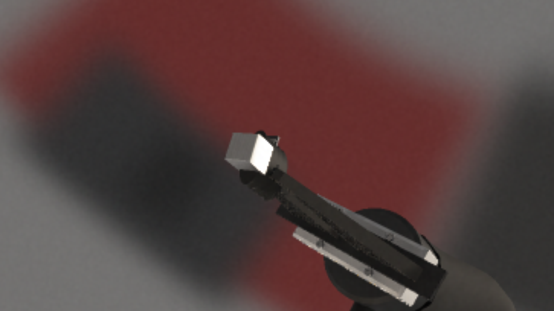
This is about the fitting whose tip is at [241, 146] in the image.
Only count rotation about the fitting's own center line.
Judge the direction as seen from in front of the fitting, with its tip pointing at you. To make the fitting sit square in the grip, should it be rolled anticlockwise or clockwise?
clockwise
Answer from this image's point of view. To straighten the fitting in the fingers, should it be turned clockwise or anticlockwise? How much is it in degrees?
17.5° clockwise
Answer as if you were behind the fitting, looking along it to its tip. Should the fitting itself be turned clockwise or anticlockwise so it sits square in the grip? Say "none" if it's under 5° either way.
anticlockwise
